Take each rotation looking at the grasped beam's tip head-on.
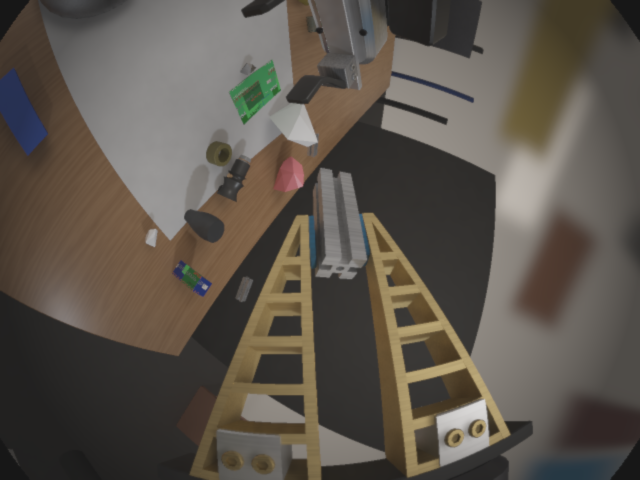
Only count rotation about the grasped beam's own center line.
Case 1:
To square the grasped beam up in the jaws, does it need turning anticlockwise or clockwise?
clockwise
